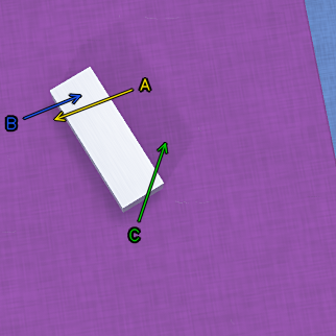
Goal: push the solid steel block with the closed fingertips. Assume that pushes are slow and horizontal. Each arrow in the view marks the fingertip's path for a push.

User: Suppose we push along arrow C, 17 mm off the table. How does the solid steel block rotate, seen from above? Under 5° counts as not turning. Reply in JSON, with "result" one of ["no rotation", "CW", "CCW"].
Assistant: {"result": "CCW"}
